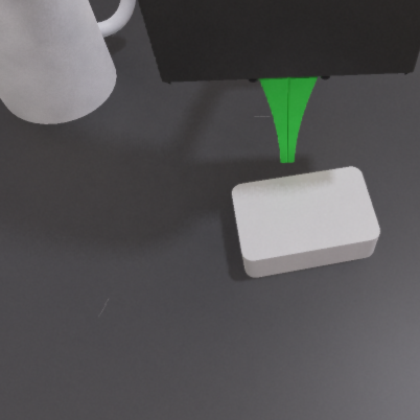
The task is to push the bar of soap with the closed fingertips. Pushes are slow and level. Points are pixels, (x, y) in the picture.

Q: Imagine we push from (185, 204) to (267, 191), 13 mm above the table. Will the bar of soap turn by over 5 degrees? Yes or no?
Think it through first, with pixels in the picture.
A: In the picture, it goes mostly right.
The center of mass is at (304, 221).
The push's line passes above the center of mass.
Pushing right, above the center of mass, turns it clockwise.
Answer: Yes
